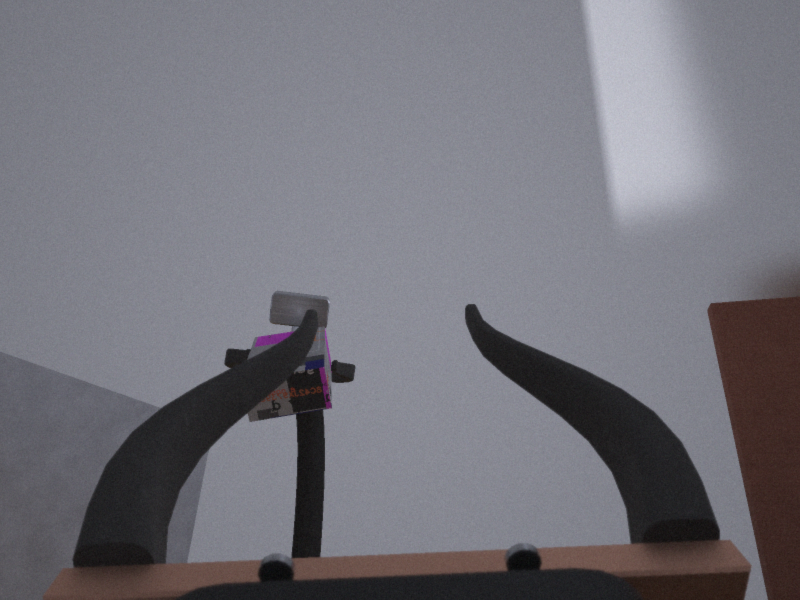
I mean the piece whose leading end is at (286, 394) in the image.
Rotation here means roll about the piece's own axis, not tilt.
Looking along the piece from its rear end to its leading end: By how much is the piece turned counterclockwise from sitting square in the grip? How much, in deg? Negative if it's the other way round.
-18
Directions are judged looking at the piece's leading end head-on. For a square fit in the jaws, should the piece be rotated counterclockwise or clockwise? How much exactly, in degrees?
clockwise, 18°
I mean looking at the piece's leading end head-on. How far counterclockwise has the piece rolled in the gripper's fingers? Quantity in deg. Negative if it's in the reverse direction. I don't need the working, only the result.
18
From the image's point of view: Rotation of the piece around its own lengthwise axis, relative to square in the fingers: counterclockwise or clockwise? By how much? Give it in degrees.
counterclockwise, 18°
